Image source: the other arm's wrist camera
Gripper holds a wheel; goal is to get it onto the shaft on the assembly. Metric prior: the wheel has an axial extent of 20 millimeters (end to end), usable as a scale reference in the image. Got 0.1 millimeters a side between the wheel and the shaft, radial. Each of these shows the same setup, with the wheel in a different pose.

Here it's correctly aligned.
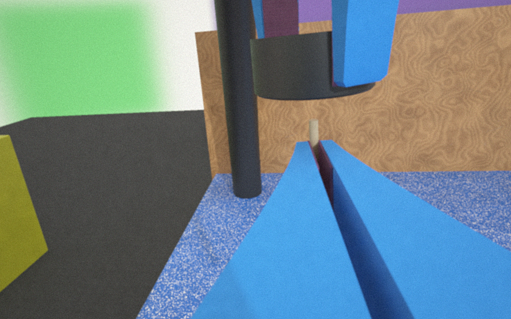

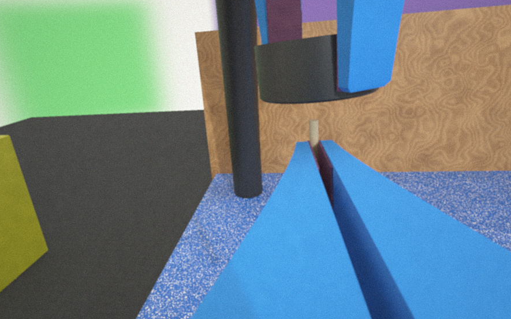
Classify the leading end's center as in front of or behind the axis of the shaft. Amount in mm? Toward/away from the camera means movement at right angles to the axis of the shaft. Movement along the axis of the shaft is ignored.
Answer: behind, 1.1 mm
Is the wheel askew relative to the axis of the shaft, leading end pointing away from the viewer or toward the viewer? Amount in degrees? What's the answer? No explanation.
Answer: toward, 2°
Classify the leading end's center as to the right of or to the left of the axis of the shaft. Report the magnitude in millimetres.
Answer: right, 1.7 mm
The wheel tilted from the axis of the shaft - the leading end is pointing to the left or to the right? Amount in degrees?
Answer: right, 2°
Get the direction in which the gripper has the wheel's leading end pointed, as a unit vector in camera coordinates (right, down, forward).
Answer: [0.12, 0.95, 0.28]

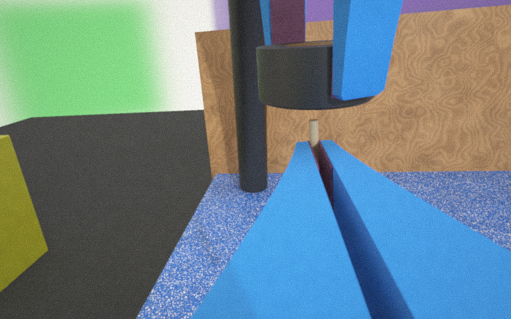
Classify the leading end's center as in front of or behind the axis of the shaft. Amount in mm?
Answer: behind, 4.2 mm
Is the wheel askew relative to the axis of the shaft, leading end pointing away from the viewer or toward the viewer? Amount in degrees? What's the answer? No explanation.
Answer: away, 1°
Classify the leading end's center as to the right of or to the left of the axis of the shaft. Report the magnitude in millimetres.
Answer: right, 0.7 mm
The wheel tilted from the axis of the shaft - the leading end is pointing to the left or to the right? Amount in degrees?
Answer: left, 2°
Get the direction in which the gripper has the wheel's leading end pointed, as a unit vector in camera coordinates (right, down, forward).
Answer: [0.07, 0.93, 0.35]

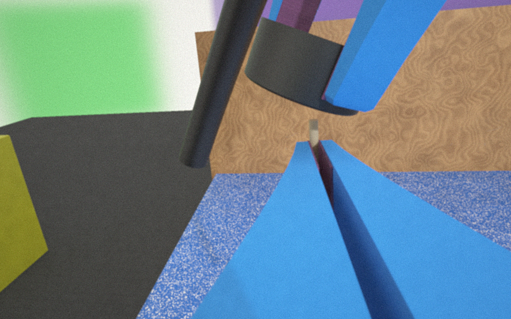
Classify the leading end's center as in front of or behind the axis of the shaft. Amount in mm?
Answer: in front, 3.6 mm
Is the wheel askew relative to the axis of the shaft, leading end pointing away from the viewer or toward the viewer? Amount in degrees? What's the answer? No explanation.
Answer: 0°
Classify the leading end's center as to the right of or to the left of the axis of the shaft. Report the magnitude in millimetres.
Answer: left, 4.8 mm
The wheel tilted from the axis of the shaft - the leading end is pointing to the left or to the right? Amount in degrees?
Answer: left, 24°
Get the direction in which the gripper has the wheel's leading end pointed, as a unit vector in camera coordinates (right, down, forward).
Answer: [-0.31, 0.87, 0.38]

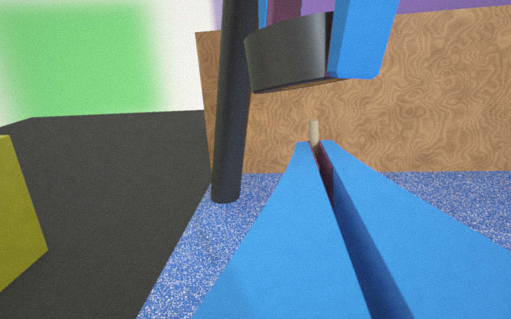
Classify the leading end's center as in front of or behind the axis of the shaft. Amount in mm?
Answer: behind, 1.7 mm
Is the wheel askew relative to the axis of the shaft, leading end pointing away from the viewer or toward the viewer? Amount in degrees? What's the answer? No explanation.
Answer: toward, 11°
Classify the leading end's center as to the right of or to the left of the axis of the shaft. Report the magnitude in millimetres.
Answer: left, 1.3 mm
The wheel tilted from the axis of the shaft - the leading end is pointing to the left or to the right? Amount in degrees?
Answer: right, 6°
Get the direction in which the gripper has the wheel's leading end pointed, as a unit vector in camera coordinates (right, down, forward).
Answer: [0.16, 0.98, 0.12]

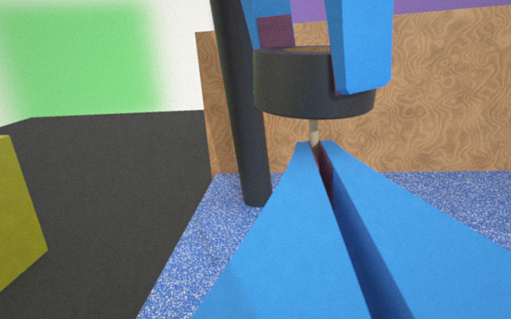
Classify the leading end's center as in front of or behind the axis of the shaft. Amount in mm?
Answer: in front, 1.6 mm
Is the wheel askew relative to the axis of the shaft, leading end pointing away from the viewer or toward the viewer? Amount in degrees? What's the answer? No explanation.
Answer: away, 1°
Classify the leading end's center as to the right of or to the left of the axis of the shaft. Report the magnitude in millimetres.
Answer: left, 0.6 mm
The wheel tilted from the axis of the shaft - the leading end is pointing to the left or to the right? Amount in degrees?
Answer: left, 5°
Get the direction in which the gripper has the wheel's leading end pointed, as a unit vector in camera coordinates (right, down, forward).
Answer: [0.02, 0.93, 0.36]
